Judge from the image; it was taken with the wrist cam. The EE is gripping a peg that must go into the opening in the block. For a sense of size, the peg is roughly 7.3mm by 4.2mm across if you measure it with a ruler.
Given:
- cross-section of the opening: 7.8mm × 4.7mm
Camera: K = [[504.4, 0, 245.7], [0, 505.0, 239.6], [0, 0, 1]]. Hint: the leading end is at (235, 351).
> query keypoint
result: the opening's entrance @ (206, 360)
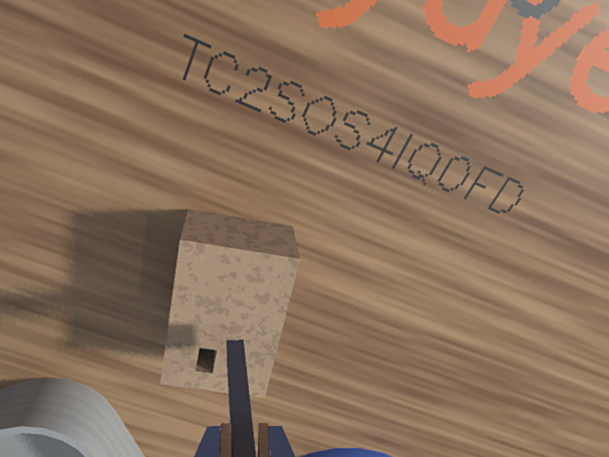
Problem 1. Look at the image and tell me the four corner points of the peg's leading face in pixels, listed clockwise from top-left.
(226, 339), (243, 339), (243, 363), (226, 364)

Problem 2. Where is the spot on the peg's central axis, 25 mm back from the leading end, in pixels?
(241, 430)

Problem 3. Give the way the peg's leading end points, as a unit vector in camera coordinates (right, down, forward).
[-0.07, -0.43, 0.90]

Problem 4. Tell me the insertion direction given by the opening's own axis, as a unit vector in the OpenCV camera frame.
[0.00, -0.43, 0.90]

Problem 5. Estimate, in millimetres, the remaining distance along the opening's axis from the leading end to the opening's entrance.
7 mm

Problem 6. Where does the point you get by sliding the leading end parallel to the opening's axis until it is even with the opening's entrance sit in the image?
(235, 333)

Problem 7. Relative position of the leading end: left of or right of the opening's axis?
Right

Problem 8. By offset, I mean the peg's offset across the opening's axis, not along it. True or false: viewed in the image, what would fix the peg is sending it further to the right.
False

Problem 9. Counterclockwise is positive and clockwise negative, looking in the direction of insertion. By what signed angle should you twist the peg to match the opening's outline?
-10°

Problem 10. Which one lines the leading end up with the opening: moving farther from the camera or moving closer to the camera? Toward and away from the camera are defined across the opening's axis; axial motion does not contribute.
Farther

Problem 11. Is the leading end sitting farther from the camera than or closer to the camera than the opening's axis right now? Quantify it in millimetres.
Closer, 9 mm

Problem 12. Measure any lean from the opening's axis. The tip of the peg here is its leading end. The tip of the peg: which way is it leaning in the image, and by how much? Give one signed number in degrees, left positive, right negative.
4°

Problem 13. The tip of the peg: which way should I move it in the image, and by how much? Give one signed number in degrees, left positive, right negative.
-4°

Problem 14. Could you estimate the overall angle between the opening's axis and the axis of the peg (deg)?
4 degrees
